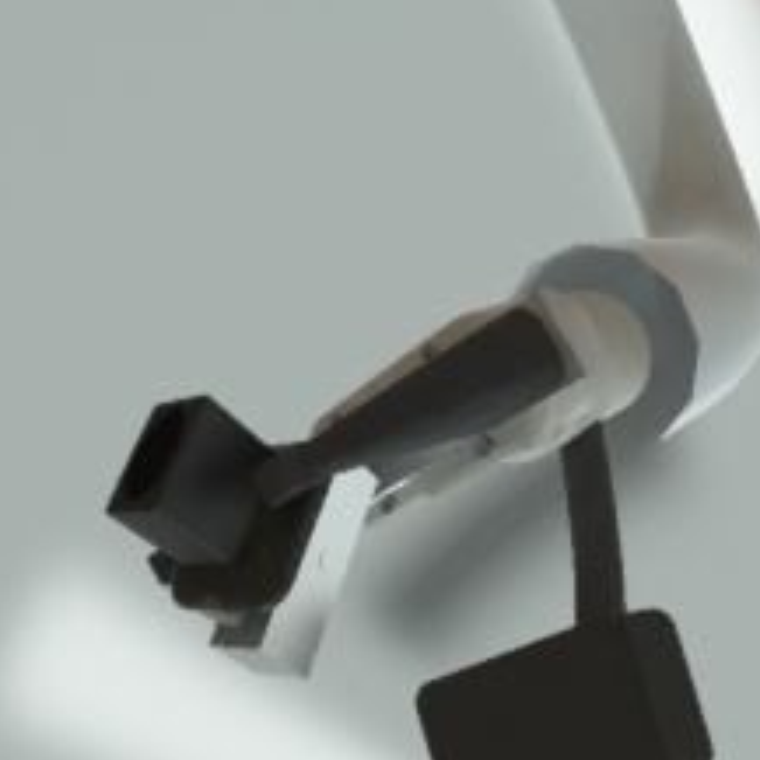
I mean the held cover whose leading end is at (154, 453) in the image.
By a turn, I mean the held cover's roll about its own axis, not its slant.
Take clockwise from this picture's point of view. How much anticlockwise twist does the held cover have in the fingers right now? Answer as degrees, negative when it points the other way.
-15
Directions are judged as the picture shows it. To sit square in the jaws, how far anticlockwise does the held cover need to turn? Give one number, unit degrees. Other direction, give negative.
15
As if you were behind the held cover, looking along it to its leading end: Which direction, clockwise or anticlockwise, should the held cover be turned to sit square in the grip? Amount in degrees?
clockwise, 15 degrees
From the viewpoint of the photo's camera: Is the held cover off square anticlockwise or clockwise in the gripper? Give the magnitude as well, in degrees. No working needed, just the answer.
clockwise, 15 degrees
